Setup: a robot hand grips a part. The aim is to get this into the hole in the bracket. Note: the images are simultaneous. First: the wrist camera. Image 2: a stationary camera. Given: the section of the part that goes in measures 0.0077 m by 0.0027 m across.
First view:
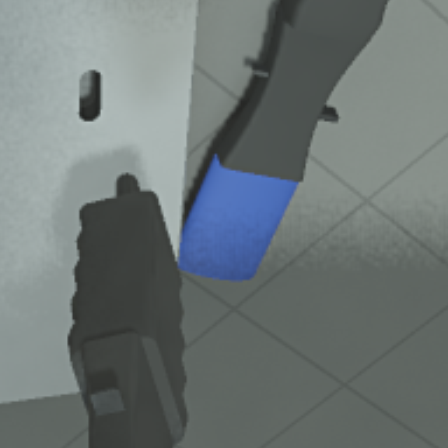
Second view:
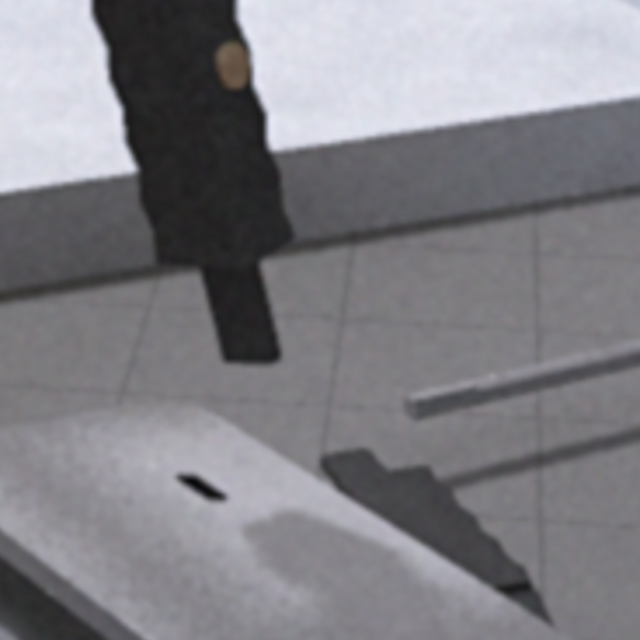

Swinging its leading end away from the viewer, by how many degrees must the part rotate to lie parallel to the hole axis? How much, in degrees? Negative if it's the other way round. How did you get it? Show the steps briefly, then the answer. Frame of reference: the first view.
Leading end at (132, 199)
30 mm back along its center line: (129, 326)
If it were straight, that would be at (200, 369)
The difference has a component of 54.9 px toward the viewer
At about 6.66 px/mm, that's 54.9 / 6.66 = 8.2 mm
Its tail end leans asin(8.2 / 30) = 16° that way, so its leading end points away from the viewer
So: -16
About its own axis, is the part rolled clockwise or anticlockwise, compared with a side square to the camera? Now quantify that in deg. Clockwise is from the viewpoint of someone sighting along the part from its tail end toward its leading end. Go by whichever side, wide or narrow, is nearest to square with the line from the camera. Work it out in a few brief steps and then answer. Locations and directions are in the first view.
Across its leading end, its midline runs from (121, 202) to (143, 197)
Square to the camera, that would run from (121, 199) to (143, 200)
So it's rolled about 16° anticlockwise
So: 16° anticlockwise
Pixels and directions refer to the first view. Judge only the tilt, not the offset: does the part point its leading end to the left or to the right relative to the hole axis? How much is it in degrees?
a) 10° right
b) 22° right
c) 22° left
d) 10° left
a
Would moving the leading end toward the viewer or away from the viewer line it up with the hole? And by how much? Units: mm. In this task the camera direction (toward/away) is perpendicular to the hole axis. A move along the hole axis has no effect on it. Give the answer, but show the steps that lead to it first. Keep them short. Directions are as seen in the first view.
The first view: leading end at (132, 199), hole at (90, 96)
The second view: leading end at (252, 359), hole at (201, 487)
Let g be the gap along the axis, d the offset away from the first view's camera, and s the offset to the right in the first view
s ≈ 0.1 mm
In the first view it looks 13.6 mm out along the axis: 0.59 g + 0.81 d = 13.6
In the second view it looks 14.1 mm out along the axis: 0.91 g - 0.22 d + 0.36 s = 14.1
Solving: g = 16.6 mm, d = 4.7 mm
So: 4.7 mm toward
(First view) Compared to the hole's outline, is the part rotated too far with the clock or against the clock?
against
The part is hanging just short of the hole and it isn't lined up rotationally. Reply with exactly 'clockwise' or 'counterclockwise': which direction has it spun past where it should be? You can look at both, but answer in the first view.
counterclockwise
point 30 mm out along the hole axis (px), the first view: (148, 241)
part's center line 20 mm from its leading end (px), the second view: (209, 185)
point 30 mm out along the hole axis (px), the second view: (228, 230)
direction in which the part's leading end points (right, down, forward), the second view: [0.23, 0.92, 0.33]
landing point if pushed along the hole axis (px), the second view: (237, 500)
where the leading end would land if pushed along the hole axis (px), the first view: (101, 123)
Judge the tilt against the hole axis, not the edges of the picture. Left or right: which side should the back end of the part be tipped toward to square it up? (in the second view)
Right
